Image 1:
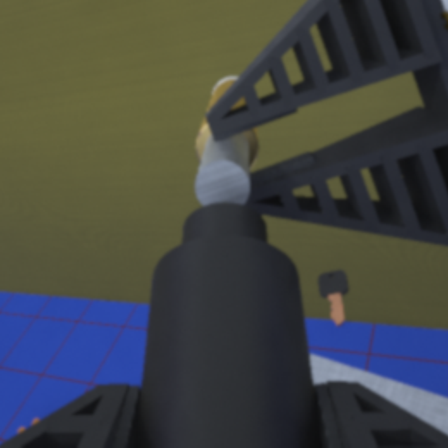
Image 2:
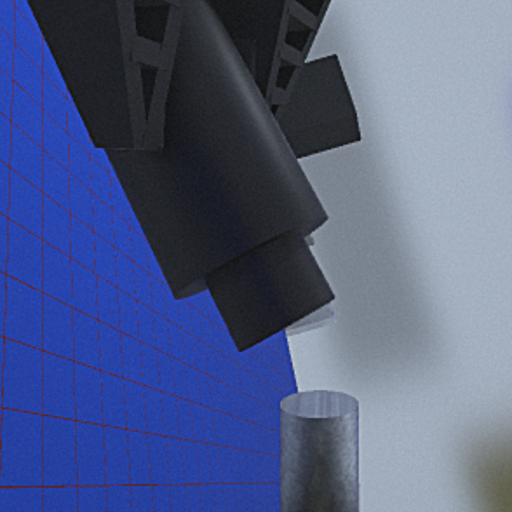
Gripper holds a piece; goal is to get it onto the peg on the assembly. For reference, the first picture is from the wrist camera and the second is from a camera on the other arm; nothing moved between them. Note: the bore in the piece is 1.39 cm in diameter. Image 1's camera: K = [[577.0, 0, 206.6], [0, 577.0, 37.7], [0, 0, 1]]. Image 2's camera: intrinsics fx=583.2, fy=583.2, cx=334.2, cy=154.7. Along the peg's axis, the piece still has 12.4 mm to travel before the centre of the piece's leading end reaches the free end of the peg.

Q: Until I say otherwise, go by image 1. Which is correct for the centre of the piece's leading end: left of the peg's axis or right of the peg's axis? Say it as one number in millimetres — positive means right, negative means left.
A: 1.6

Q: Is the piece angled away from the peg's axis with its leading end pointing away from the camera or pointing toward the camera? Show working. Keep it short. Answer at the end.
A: If it were straight, the piece would be seen about 22° from end-on
It's seen about 52° from end-on
Its rear end leans 52 - 22 = 30° away from the camera, so its leading end points toward the camera
Answer: Toward

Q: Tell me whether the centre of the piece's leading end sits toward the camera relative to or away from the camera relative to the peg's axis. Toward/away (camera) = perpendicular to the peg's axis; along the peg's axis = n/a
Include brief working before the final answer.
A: Image 1: leading end at (224, 229), peg at (222, 187)
Image 2: leading end at (288, 325), peg at (319, 403)
Let g be the gap along the axis, d the offset away from image 1's camera, and s the offset to the right in image 1
s ≈ 1.6 mm
In image 1 it looks 8.7 mm out along the axis: 0.32 g + 0.95 d - 0.02 s = 8.7
In image 2 it looks 12.0 mm out along the axis: 0.95 g + 0.15 d - 0.29 s = 12.0
Solving: g = 12.3 mm, d = 5.0 mm
Answer: Away

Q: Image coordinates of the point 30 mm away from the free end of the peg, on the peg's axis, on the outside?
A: (215, 240)

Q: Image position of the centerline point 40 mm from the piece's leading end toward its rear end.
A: (228, 441)

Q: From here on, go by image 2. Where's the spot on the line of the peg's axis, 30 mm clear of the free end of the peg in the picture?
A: (319, 218)

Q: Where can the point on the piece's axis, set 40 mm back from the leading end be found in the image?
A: (184, 121)

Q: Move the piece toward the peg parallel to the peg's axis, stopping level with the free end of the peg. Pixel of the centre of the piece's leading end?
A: (288, 401)

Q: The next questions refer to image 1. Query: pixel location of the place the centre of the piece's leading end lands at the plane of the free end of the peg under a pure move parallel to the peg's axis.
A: (226, 208)
